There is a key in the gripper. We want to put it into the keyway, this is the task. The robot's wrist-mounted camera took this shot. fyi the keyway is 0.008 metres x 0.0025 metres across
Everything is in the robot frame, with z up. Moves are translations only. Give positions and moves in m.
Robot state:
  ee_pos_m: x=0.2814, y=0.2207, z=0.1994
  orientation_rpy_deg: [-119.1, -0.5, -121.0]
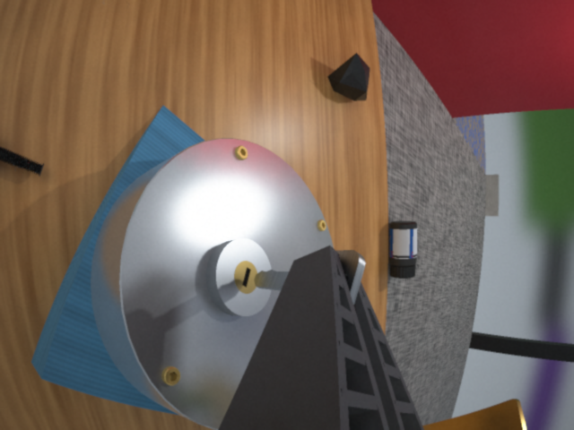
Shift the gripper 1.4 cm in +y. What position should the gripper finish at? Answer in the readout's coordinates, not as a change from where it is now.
x=0.2814, y=0.2347, z=0.1994
